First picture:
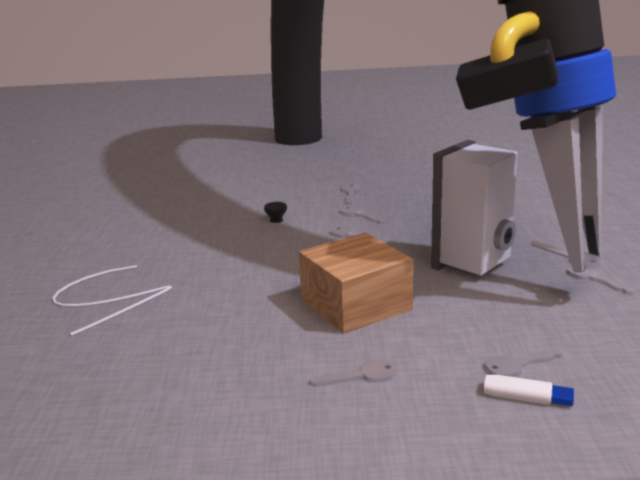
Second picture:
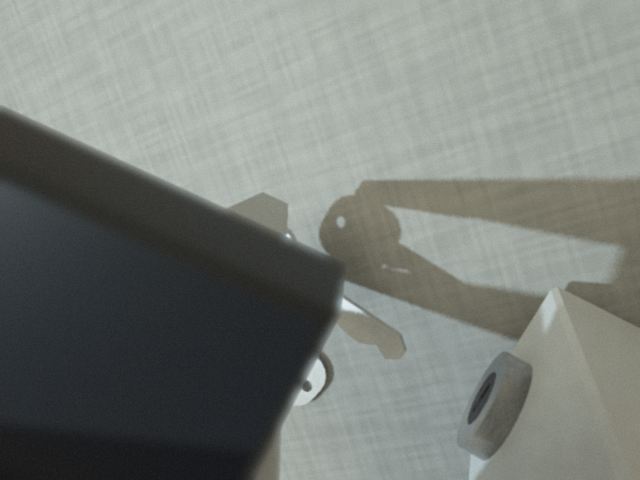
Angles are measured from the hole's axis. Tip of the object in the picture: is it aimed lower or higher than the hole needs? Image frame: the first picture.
higher
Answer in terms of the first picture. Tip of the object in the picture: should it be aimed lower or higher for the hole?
lower
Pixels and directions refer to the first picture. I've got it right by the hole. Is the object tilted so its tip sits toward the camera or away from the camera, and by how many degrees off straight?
Tip away from the camera, 3.9°
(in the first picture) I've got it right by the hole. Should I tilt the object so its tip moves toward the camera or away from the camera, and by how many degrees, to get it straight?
Tip toward the camera, 3.9°
